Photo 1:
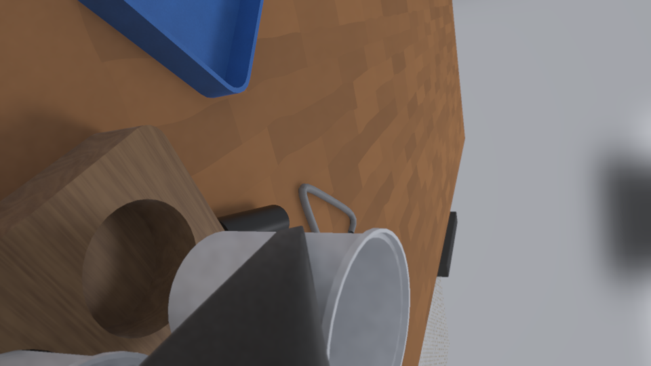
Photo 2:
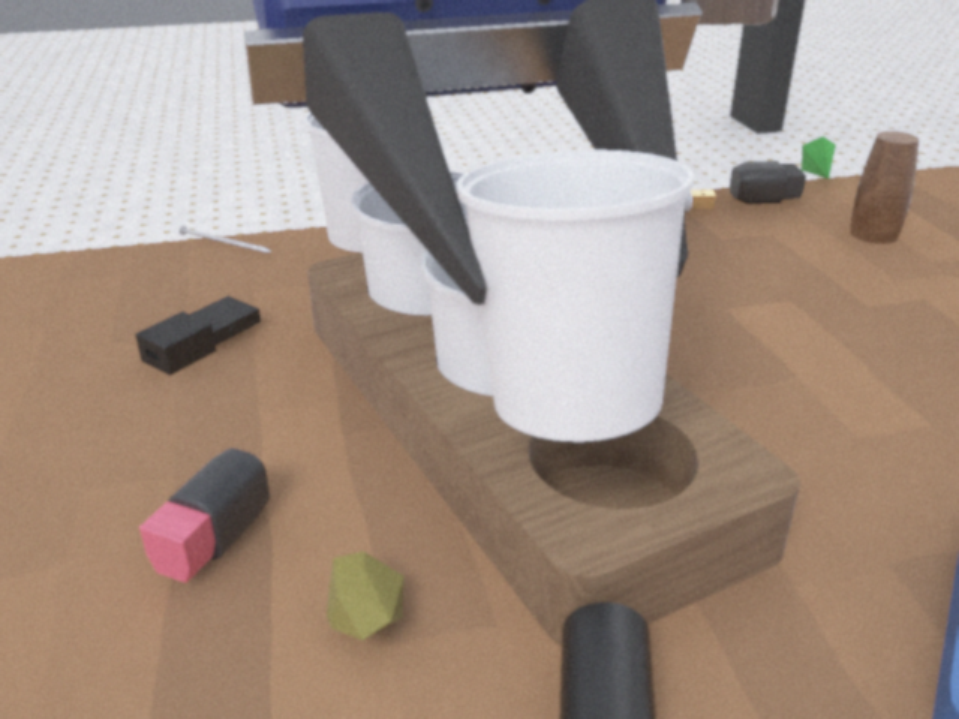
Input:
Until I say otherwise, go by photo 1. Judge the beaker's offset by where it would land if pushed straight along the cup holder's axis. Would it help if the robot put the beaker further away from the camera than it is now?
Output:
No
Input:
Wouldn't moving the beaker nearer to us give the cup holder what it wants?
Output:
Yes
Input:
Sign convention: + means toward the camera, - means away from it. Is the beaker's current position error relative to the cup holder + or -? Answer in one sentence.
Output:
The error is -.
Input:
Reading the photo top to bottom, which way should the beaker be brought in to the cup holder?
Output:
Toward the top
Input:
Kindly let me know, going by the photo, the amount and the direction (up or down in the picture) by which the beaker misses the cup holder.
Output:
Down, 7 mm
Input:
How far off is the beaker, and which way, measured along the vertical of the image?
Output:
7 mm toward the bottom
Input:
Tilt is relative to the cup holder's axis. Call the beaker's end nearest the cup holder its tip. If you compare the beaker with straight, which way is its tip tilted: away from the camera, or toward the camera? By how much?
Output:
Away from the camera, 5 degrees
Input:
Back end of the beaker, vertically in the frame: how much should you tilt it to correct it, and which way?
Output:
6°, up
